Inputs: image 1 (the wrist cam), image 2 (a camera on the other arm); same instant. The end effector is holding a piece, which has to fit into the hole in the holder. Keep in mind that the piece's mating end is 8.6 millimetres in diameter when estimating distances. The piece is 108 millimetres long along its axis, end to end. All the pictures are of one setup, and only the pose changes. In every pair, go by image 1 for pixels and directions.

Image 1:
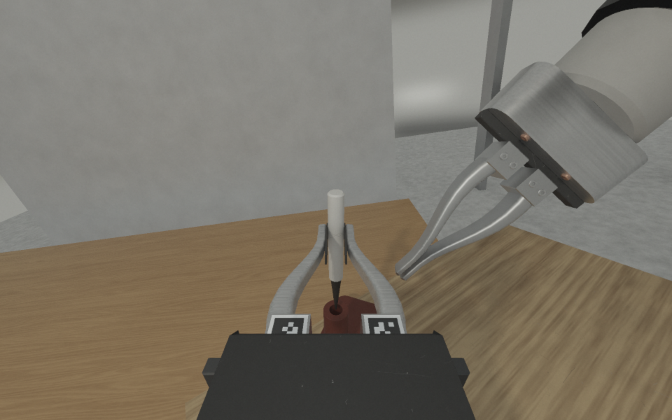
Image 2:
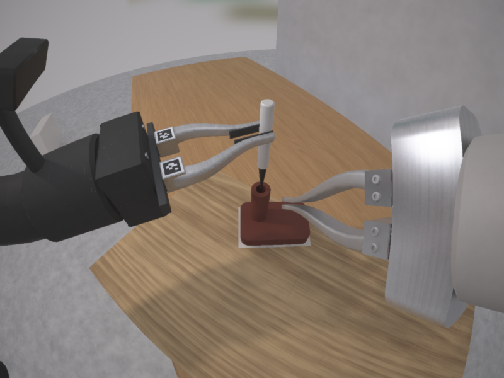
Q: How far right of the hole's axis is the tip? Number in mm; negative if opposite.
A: 0.0
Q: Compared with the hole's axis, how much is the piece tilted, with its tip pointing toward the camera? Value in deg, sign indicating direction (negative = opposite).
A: 0.0
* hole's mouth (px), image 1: (335, 309)
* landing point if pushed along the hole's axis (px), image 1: (335, 309)
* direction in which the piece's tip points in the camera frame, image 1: [0.00, 0.87, 0.50]

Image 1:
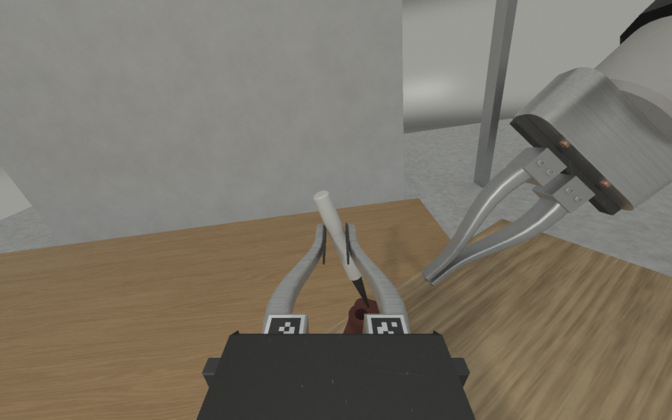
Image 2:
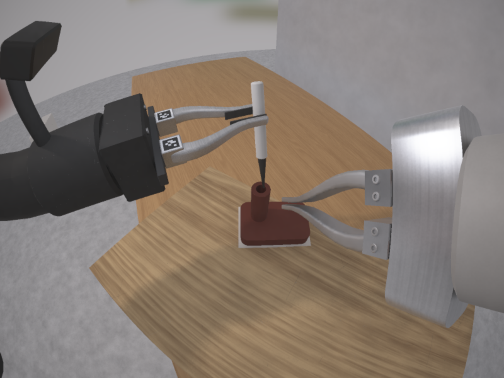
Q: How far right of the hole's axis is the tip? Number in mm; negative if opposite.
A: 5.5
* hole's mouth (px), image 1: (361, 314)
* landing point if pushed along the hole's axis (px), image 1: (368, 314)
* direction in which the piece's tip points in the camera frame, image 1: [0.34, 0.83, 0.44]

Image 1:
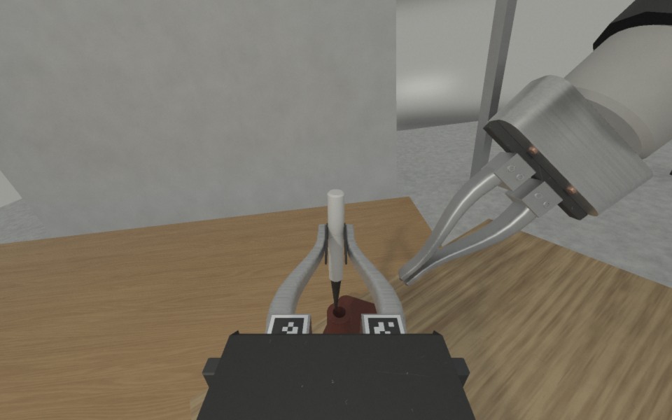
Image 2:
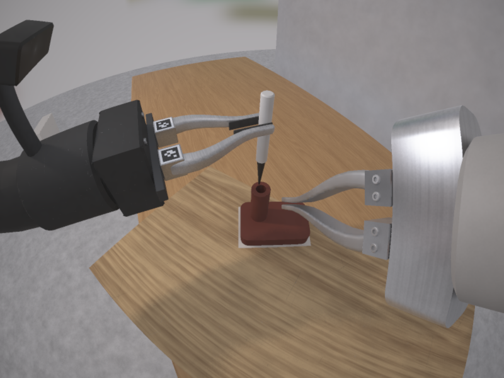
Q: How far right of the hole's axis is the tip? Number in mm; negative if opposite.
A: -2.9
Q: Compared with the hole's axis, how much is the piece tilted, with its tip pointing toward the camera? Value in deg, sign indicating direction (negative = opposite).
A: 1.7
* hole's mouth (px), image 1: (339, 312)
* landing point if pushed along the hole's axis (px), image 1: (335, 313)
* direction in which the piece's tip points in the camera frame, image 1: [0.00, 0.87, 0.50]
